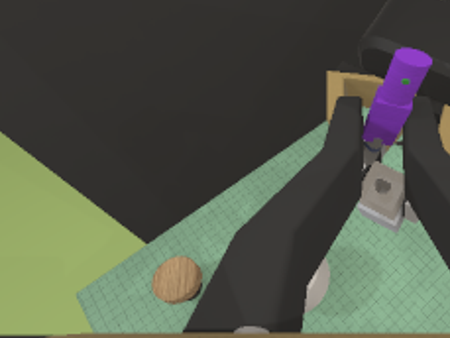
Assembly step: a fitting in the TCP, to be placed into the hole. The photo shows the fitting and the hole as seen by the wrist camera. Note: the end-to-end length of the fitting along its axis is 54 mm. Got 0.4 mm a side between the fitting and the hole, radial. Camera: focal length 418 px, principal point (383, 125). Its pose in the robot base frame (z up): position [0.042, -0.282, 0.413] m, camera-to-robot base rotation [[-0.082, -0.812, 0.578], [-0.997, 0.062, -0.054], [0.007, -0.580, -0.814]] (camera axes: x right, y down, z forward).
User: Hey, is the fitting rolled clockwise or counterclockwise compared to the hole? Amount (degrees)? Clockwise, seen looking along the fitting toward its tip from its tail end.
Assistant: Hard to tell from this view: probably between 13 deg counterclockwise and 45 deg counterclockwise. I'd look again from closer, or from another side.
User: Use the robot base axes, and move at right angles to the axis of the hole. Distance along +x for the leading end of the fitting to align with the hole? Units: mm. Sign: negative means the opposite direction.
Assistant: -3.0
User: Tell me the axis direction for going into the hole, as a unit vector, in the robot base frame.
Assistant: [0.21, -0.09, -0.97]
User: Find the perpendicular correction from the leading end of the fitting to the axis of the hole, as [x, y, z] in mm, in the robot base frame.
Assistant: [-3.0, -3.0, -0.4]
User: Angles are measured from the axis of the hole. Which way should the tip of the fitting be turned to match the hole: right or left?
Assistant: Right
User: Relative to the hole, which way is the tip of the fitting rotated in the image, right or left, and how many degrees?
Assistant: Left, 17 degrees
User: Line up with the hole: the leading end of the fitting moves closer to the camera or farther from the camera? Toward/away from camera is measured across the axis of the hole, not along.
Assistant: closer
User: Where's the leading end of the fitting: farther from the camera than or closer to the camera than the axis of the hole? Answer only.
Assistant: farther
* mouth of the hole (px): (382, 185)
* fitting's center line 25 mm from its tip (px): (384, 121)
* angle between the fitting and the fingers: 70 deg
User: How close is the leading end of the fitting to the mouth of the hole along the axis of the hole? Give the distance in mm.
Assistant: Unclear at this size: roughly 12 to 29 mm. A closer look would settle it.
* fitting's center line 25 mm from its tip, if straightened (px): (357, 127)
